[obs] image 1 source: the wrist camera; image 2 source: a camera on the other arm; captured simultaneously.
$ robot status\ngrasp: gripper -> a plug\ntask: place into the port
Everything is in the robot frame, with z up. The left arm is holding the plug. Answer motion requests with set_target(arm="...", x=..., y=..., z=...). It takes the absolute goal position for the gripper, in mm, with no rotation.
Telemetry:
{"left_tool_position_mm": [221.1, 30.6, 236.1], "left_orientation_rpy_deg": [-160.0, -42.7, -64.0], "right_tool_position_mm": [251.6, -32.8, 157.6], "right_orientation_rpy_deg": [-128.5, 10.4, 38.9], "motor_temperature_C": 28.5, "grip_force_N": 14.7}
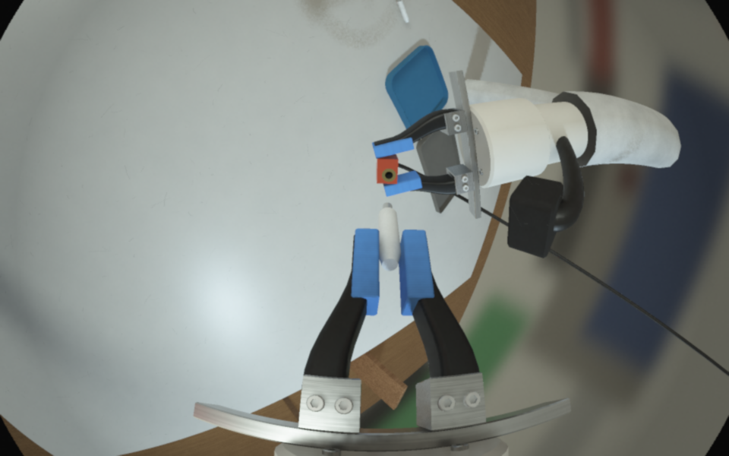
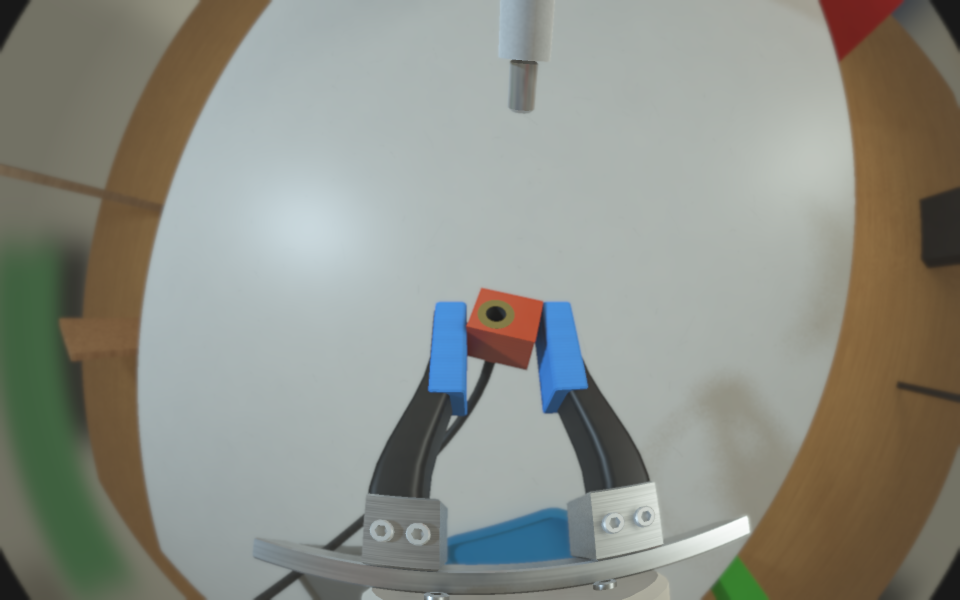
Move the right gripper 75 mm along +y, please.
set_target(arm="right", x=251.6, y=42.2, z=157.6)
